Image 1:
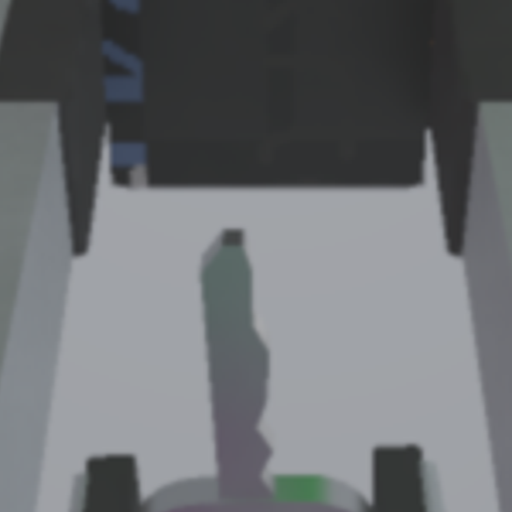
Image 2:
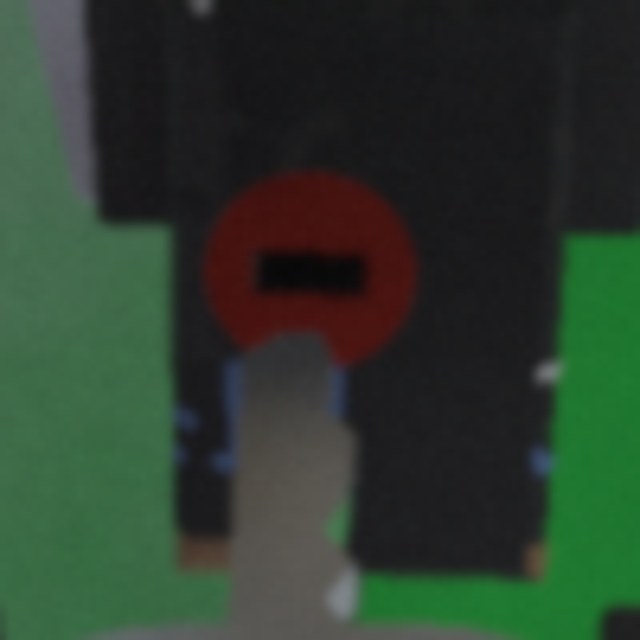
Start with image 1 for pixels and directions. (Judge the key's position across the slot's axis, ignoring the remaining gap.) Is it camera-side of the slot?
Yes.
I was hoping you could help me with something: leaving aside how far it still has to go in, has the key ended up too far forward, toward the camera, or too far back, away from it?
forward
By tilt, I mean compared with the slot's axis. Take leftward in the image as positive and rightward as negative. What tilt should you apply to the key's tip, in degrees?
-3°
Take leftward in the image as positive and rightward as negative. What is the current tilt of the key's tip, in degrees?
3°
